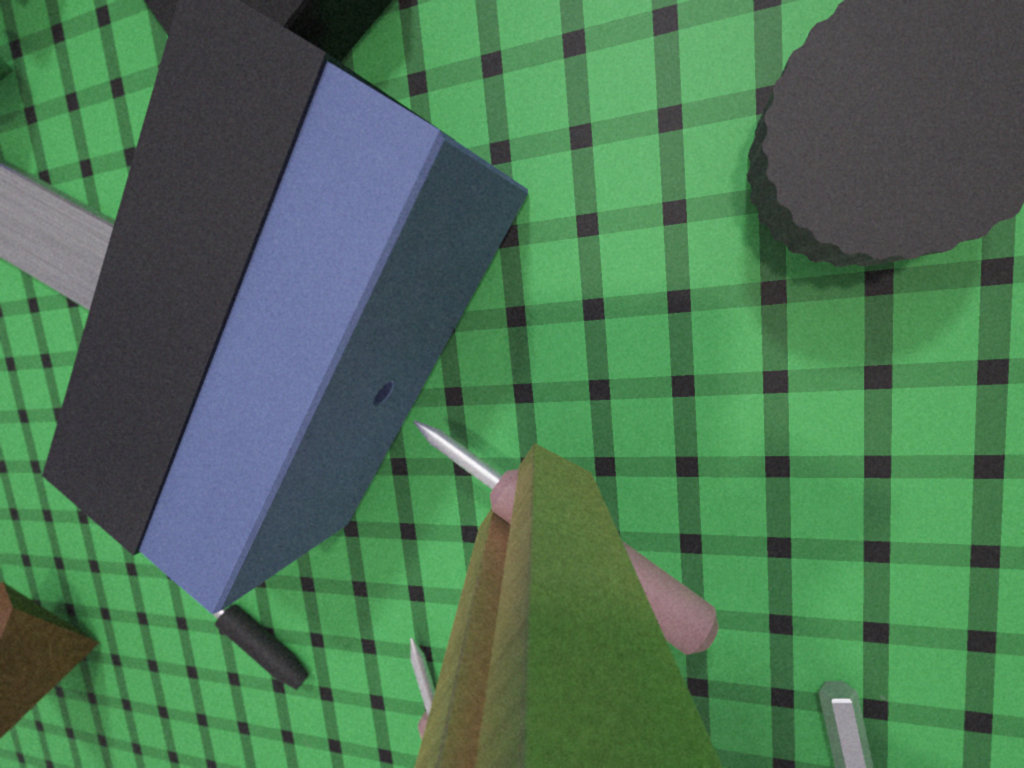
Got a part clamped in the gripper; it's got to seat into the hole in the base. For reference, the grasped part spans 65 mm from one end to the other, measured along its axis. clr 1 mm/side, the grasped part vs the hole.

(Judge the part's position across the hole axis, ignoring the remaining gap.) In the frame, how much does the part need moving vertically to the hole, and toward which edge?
0.8 mm, toward the top edge
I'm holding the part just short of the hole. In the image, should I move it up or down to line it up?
up
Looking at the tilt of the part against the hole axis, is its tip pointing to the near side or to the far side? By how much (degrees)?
0°
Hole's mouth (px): (383, 394)
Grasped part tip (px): (414, 421)
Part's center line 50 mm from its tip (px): (633, 581)
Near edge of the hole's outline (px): (379, 391)
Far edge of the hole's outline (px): (387, 396)
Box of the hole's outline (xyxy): [374, 382, 393, 405]
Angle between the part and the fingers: 70°
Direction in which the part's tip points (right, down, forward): [-0.81, -0.56, 0.16]
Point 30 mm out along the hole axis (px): (508, 484)
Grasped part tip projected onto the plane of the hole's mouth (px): (382, 397)
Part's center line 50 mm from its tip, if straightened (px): (634, 581)
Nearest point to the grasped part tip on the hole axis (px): (416, 417)
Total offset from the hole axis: 0.9 mm
